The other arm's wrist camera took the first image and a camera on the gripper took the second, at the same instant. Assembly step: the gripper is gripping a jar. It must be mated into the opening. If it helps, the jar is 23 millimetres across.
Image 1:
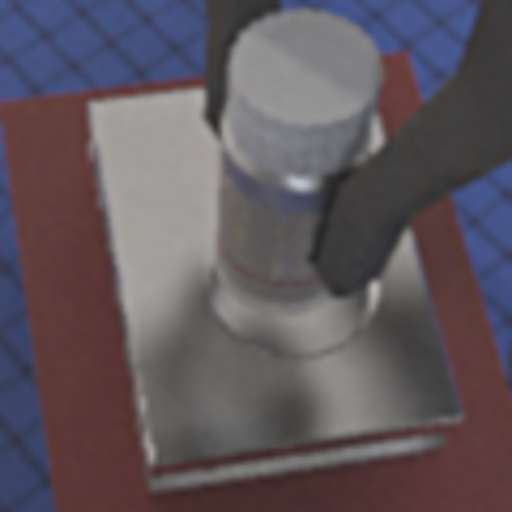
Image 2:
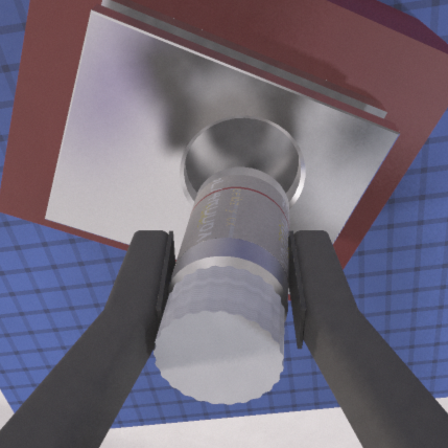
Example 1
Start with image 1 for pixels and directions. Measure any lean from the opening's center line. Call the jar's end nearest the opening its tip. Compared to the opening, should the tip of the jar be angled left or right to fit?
Left.
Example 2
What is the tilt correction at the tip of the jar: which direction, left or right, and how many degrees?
Left, 3°
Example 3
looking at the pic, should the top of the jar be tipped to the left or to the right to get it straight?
right
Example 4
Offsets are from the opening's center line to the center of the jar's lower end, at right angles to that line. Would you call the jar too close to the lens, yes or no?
Yes
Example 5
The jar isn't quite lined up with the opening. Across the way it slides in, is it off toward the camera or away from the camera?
toward
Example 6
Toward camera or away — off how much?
2.6 mm toward the camera.
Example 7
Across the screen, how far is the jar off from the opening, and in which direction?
2.7 mm to the left
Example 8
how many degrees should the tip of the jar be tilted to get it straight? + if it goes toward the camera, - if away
-5°
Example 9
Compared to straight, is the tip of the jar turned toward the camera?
Yes
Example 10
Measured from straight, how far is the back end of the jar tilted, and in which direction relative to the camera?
5°, away from the camera
